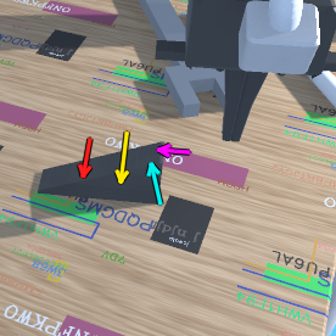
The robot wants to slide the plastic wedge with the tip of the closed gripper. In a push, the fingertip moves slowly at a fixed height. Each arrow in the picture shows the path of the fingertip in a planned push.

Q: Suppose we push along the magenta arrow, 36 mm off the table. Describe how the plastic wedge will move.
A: It slides along with almost no turn.
